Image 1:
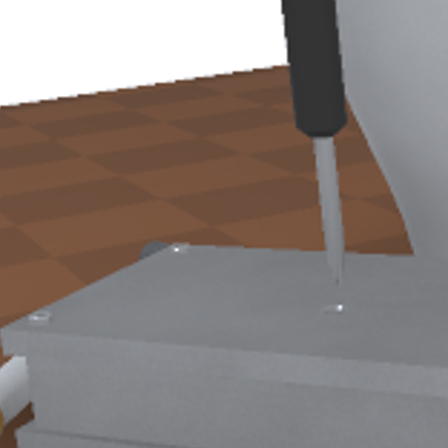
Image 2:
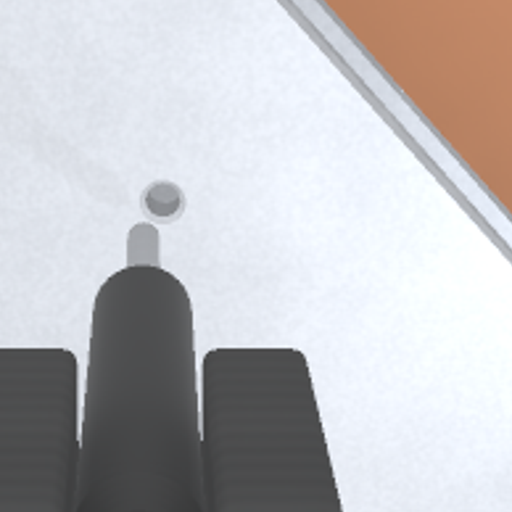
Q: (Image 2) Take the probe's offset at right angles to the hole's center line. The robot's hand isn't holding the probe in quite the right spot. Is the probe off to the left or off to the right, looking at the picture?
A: It's off to the left.
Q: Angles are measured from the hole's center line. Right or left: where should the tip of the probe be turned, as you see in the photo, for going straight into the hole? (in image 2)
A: right
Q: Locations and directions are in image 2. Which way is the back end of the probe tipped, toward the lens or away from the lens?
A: Toward the lens
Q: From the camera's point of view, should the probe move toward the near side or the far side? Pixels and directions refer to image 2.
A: Toward the near side.
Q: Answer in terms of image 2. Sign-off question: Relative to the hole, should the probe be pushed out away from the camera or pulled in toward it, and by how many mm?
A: In toward the camera, 1.5 mm
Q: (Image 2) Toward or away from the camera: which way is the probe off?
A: Away from the camera
